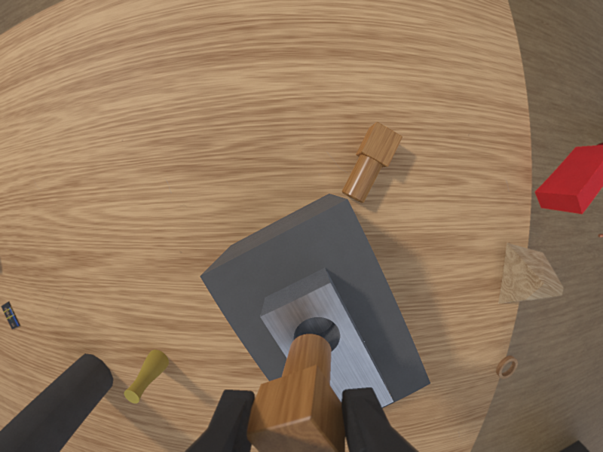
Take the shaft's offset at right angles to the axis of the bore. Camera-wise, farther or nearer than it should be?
Farther
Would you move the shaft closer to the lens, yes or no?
Yes
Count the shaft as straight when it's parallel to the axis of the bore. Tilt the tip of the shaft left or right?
Left
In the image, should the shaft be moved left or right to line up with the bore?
Right
